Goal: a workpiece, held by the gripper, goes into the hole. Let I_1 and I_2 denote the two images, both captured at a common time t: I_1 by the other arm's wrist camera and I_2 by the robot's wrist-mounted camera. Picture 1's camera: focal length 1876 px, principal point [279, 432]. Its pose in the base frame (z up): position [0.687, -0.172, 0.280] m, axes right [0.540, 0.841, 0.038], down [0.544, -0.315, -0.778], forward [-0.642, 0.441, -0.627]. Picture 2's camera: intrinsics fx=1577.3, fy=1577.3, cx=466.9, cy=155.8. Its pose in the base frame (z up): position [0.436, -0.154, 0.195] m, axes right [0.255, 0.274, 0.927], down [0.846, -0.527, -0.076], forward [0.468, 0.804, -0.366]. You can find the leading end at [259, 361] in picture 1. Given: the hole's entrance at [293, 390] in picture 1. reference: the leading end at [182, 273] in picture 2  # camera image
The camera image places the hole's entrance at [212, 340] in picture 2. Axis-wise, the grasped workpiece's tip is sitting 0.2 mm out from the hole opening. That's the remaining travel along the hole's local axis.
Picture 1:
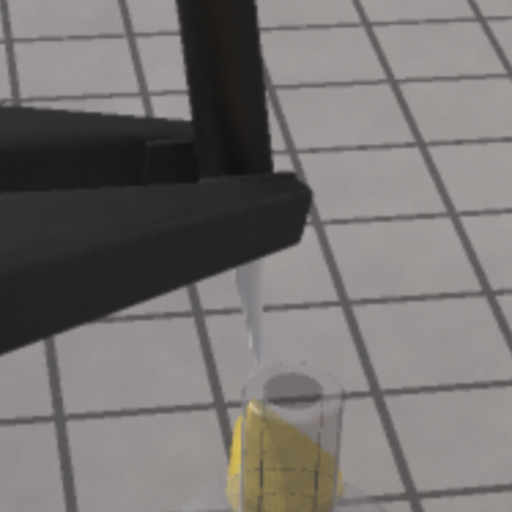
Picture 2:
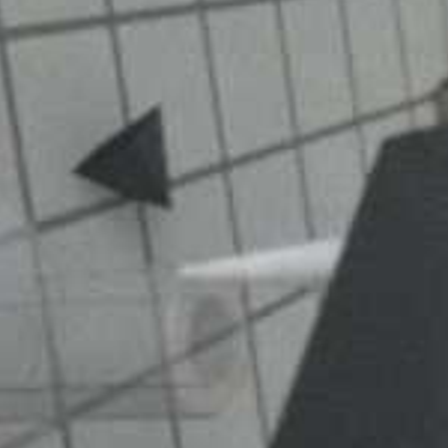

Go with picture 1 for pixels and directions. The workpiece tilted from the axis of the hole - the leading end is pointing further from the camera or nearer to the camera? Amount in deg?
nearer, 0.3°
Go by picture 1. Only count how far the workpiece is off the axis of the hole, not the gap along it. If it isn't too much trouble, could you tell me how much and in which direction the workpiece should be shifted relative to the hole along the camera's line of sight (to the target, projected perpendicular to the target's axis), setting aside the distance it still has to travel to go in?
6 mm toward the camera
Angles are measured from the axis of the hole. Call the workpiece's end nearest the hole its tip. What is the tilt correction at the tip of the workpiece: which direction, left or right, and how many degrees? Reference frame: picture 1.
Left, 7.3°
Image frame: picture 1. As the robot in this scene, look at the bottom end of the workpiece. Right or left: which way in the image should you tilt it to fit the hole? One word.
left
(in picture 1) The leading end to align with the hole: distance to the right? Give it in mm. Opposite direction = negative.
5
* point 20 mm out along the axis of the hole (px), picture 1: [299, 273]
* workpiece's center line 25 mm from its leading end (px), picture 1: [241, 213]
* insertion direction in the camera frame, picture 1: [-0.04, 0.78, 0.63]
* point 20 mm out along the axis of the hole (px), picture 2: [408, 332]
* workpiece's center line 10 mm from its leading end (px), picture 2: [272, 268]
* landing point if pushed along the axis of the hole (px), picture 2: [180, 273]
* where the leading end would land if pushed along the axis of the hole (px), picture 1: [259, 362]
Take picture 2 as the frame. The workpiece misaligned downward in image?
No
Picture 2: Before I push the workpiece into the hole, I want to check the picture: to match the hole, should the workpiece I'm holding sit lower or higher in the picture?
lower
